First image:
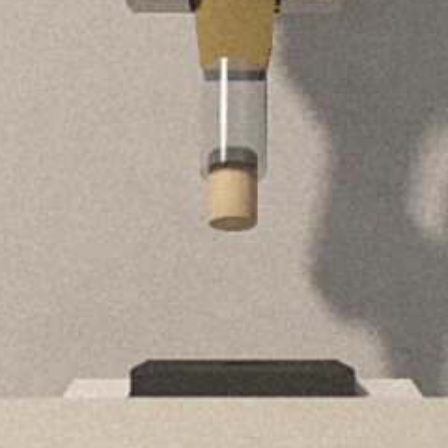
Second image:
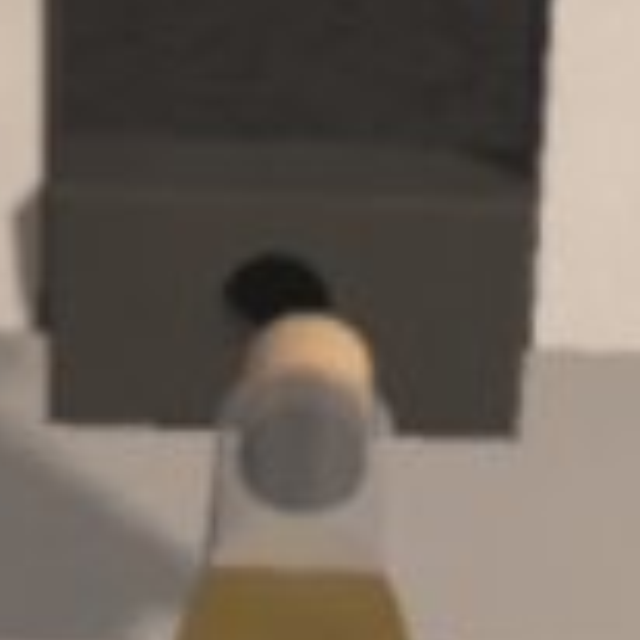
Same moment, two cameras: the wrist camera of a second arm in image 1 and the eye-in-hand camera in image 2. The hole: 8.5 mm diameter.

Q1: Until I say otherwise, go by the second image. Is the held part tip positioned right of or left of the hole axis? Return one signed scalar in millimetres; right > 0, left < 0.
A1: 2.5
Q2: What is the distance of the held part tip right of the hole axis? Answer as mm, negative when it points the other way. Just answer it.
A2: 2.5
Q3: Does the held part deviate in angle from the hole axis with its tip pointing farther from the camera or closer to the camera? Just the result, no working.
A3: Closer
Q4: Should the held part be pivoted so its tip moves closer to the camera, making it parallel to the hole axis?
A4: No
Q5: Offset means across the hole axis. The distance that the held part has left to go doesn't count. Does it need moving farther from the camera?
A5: Yes.
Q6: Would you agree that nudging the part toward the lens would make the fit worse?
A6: Yes
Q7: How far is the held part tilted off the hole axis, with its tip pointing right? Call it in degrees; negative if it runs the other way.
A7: 0
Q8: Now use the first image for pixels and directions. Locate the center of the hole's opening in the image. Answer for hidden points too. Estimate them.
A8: [247, 363]
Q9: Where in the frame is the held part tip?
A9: [232, 224]
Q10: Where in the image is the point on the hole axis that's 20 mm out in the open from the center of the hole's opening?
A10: [247, 246]
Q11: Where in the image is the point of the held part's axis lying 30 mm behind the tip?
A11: [234, 50]
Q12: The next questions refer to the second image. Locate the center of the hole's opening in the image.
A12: [274, 307]
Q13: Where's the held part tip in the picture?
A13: [307, 366]
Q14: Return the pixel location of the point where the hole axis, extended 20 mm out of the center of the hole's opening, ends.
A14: [268, 398]
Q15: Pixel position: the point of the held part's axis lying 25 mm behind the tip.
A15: [296, 587]
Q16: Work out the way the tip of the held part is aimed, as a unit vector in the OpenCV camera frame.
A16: [0.04, -0.63, 0.77]
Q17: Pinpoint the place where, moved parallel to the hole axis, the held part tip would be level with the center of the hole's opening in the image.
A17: [310, 263]
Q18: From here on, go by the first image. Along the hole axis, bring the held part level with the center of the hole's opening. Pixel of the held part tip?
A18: [232, 365]
